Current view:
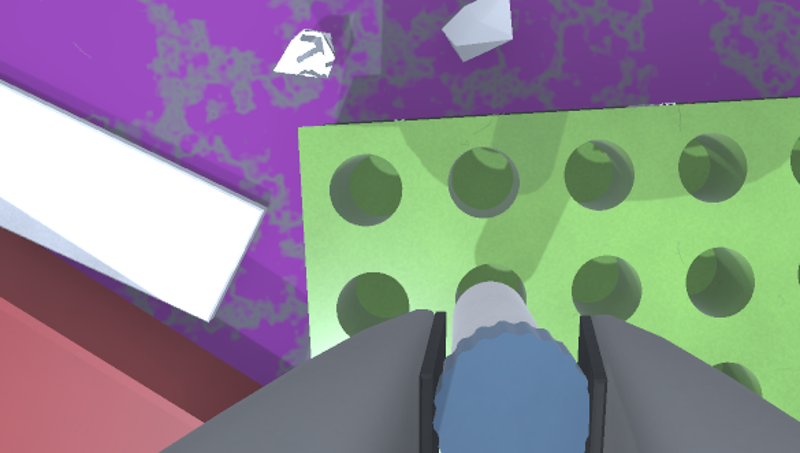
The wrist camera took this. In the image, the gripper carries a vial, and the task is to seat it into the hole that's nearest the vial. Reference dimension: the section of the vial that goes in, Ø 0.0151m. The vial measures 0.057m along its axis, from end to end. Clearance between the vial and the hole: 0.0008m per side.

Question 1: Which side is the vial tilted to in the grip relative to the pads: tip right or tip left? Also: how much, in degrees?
Left, 4°

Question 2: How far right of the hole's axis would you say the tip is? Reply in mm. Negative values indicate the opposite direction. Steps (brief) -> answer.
Tip at (490, 318), hole at (491, 299)
Gap along the axis ≈ 21.3 mm
Pushed straight in, it lands at (487, 296)
Its miss has a component of 3.2 px left
Scale that way ≈ 4.31 px/mm
Offset = 3.2 / 4.31 = 0.7 mm
Final answer: -0.7

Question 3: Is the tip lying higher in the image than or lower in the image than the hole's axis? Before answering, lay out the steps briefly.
Tip at (490, 318), hole at (491, 299)
Gap along the axis ≈ 21.3 mm
Pushed straight in, it lands at (487, 296)
Its miss has a component of 3.1 px up in the image
Scale that way ≈ 4.33 px/mm
Offset = 3.1 / 4.33 = 0.7 mm
Final answer: Higher

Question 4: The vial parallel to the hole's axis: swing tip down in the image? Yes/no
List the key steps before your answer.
Tip at (490, 318)
50 mm back along its center line: (509, 394)
If it were straight, that would be at (499, 414)
The difference has a component of 19.2 px up in the image
At about 7.9 px/mm, that's 19.2 / 7.9 = 2.4 mm
Its back end leans asin(2.4 / 50) = 3° that way, so its tip points down in the image
Final answer: No

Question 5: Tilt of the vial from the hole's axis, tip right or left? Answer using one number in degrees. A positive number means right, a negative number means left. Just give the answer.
-1
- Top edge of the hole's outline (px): (491, 263)
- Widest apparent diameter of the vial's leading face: 69 px
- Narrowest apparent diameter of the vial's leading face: 67 px
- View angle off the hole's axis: 12°
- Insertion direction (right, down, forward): [-0.05, 0.01, 1.00]
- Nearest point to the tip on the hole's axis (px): (493, 322)
